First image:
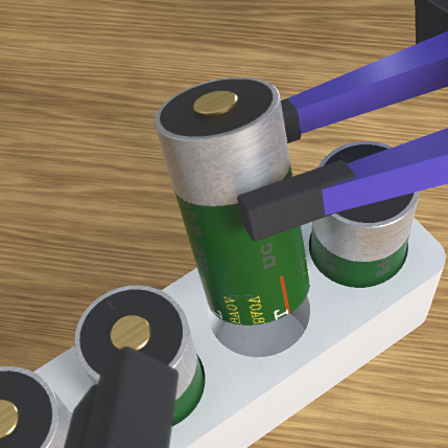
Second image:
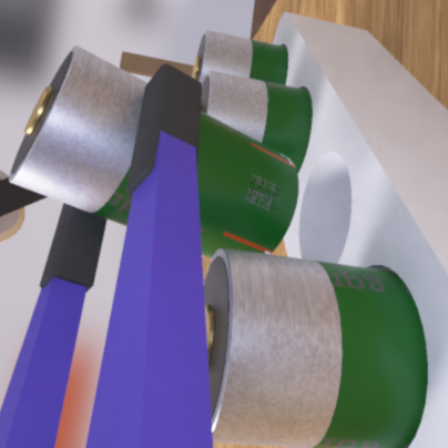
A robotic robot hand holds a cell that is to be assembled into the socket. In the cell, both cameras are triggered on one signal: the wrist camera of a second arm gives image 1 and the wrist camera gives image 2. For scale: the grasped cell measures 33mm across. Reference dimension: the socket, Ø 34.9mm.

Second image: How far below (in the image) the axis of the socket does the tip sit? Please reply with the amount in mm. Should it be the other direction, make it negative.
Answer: 1.4
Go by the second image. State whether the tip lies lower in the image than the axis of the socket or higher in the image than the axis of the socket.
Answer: Lower
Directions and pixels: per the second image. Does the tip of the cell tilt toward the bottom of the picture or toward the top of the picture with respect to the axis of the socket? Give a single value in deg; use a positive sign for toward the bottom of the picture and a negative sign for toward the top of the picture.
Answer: 13
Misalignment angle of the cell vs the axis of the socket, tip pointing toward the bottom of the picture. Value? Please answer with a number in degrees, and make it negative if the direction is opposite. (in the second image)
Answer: 13
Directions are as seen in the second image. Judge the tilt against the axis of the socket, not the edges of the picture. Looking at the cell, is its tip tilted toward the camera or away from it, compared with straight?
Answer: away
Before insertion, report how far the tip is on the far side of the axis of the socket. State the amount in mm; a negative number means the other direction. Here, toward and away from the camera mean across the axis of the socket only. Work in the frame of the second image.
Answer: 2.2
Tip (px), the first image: (258, 290)
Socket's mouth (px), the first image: (258, 310)
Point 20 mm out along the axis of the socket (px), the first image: (255, 279)
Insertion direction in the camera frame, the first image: [0.04, 0.38, 0.92]
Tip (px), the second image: (258, 210)
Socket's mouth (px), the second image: (322, 214)
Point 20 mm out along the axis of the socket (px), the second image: (251, 203)
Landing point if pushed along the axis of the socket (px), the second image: (318, 219)
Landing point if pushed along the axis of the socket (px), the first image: (260, 317)
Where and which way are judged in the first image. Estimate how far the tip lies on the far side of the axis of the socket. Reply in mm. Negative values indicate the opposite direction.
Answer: -2.6
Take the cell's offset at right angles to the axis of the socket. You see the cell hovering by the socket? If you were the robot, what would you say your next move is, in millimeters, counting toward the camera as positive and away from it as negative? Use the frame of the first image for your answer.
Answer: -2.6 mm
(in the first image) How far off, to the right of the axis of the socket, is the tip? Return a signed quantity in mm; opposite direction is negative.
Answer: 0.5
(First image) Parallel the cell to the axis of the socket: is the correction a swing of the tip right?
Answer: No
